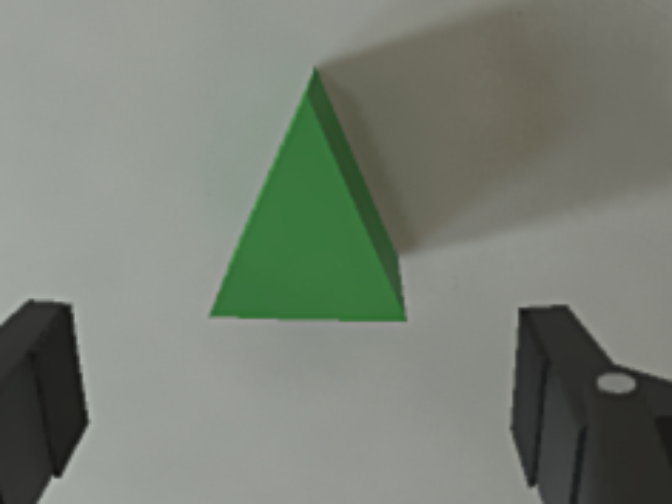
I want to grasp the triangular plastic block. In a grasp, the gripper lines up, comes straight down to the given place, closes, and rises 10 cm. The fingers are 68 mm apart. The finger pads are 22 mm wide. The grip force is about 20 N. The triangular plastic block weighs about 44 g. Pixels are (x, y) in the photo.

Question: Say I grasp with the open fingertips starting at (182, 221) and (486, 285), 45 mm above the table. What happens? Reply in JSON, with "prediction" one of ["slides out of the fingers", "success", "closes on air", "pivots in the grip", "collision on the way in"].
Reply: {"prediction": "closes on air"}
